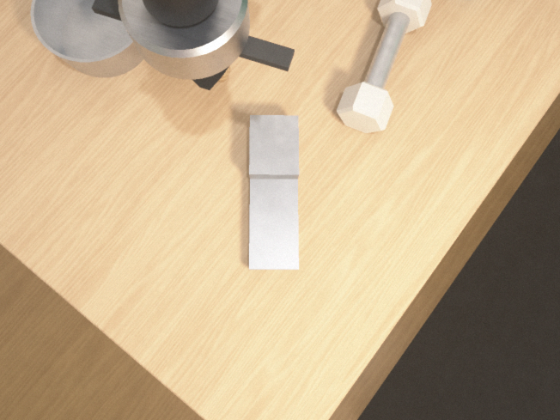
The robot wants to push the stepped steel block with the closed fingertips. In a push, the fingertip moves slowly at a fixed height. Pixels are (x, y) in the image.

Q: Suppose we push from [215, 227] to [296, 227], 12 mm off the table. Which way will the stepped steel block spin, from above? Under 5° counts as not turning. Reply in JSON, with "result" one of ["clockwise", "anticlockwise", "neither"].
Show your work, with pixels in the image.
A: In the image, it goes mostly right.
The center of mass is at [273, 180].
The push's line passes below the center of mass.
Pushing right, below the center of mass, turns it counterclockwise.
Answer: {"result": "anticlockwise"}
